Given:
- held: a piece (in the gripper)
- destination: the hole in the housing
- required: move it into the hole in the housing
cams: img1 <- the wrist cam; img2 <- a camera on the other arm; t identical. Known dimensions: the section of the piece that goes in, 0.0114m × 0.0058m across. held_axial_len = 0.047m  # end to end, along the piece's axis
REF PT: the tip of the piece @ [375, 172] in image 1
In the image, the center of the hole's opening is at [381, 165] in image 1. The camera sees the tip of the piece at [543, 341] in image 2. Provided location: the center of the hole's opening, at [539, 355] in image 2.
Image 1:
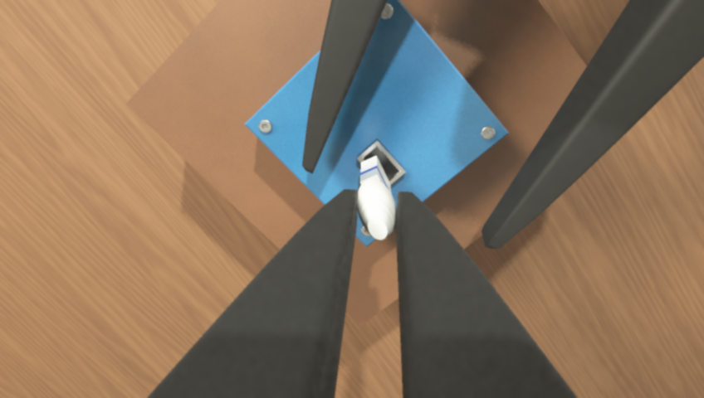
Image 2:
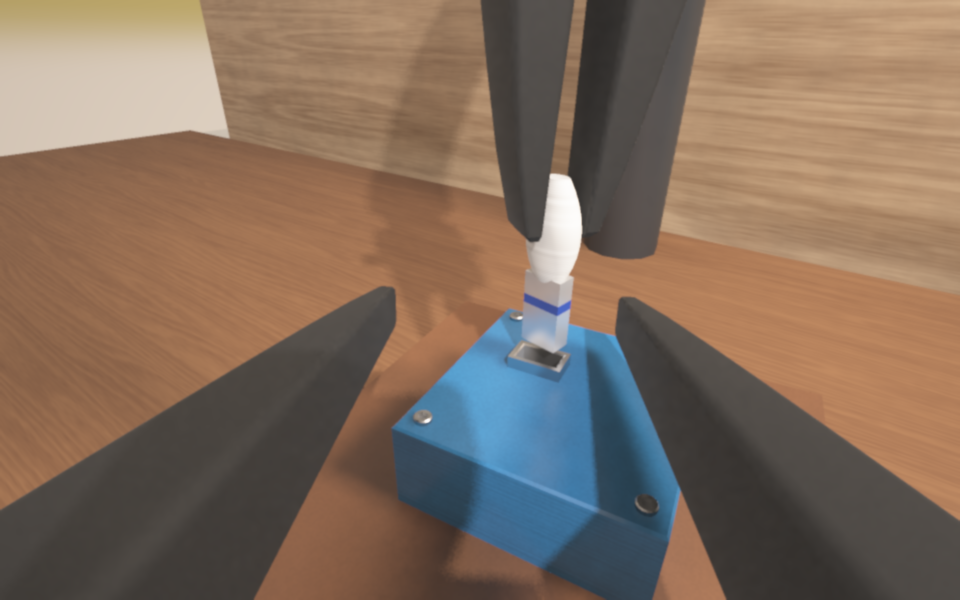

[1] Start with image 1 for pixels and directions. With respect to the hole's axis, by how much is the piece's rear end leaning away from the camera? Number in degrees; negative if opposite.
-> 0
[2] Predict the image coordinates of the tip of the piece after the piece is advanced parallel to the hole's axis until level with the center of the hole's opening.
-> [375, 170]
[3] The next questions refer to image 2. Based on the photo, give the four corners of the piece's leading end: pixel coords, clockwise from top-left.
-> [522, 337], [534, 330], [564, 345], [553, 353]
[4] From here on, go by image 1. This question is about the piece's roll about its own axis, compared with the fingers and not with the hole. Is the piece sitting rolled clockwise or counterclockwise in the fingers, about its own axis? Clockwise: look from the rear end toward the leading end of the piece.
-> counterclockwise
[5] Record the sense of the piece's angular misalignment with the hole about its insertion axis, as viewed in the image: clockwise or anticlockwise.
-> clockwise
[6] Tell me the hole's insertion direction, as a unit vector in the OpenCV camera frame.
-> [0.04, -0.36, 0.93]
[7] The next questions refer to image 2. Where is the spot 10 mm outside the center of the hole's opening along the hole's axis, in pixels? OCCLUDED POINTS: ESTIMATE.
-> [542, 324]
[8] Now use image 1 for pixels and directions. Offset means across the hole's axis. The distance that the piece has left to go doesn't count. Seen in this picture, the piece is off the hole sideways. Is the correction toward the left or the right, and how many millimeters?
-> Toward the right, 2.1 mm
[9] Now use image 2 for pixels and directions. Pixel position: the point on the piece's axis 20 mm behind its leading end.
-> [548, 278]
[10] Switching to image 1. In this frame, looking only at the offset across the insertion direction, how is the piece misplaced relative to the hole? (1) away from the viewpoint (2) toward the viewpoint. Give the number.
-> 1
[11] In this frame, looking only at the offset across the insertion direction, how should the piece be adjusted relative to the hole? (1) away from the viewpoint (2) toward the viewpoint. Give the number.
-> 2
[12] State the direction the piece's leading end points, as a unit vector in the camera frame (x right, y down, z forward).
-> [0.04, -0.36, 0.93]
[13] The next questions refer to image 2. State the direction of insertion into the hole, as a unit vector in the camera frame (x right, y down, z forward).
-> [-0.01, 0.88, 0.48]
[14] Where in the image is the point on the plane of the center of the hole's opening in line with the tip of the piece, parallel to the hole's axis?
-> [542, 350]
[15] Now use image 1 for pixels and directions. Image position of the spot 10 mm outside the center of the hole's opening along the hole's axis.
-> [382, 174]
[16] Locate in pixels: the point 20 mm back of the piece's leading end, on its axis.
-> [376, 192]
